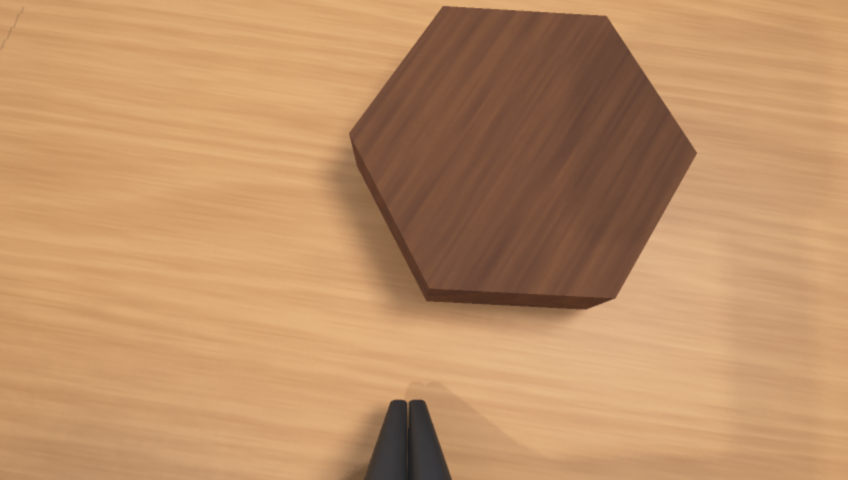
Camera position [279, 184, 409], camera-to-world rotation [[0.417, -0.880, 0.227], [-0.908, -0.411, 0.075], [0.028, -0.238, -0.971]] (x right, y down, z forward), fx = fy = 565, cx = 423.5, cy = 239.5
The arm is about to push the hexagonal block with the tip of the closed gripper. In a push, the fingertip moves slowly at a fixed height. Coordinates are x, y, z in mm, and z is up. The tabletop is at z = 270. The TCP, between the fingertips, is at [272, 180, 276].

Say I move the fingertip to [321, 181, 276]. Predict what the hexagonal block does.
It slides along with almost no turn.
